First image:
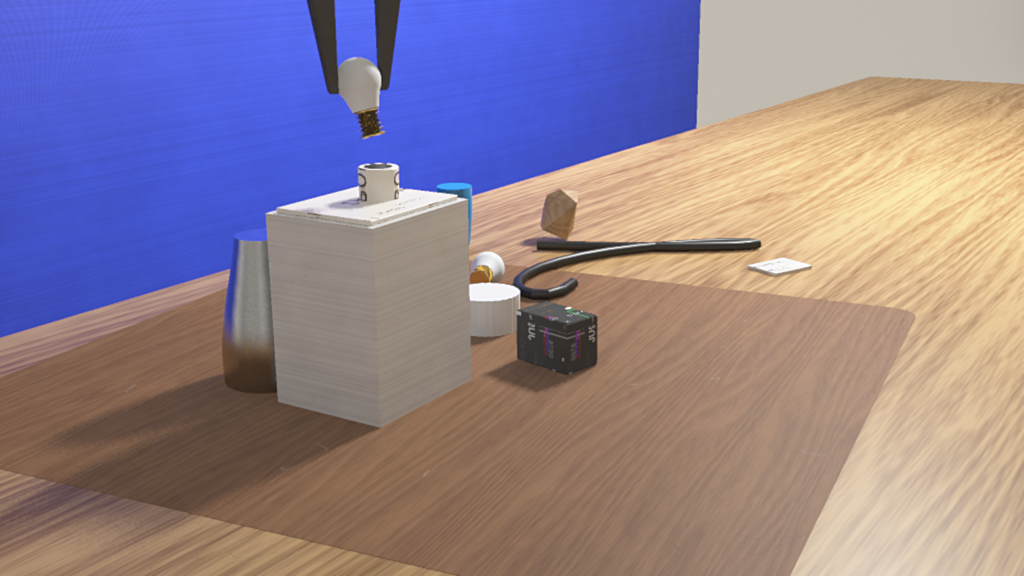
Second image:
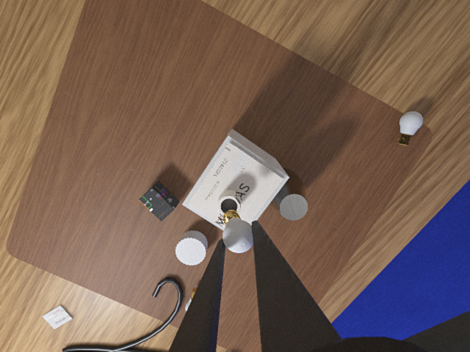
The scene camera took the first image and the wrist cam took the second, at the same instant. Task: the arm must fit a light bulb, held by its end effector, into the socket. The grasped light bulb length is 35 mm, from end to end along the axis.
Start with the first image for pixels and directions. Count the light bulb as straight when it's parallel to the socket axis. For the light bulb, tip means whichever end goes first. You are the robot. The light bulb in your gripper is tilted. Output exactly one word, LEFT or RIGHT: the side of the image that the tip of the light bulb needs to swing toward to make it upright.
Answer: LEFT
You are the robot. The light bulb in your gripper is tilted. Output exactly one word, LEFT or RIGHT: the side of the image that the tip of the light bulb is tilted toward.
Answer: RIGHT
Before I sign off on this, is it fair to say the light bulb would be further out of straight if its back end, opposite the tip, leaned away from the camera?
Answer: Yes
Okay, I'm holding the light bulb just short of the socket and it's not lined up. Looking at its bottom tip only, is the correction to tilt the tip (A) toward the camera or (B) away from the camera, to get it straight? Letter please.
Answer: B
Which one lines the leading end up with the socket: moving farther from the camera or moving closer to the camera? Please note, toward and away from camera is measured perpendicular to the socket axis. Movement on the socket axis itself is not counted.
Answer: closer
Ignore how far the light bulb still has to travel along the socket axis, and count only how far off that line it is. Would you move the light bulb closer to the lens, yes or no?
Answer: Yes
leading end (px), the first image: [373, 136]
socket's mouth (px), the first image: [378, 166]
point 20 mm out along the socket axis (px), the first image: [376, 121]
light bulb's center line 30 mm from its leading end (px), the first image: [354, 69]
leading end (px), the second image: [230, 217]
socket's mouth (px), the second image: [229, 206]
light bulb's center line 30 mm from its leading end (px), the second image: [240, 240]
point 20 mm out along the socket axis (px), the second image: [227, 216]
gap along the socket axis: 13 mm
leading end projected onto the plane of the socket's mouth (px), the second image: [231, 210]
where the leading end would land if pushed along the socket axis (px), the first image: [374, 165]
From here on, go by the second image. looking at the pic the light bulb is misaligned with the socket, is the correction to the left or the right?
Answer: to the left
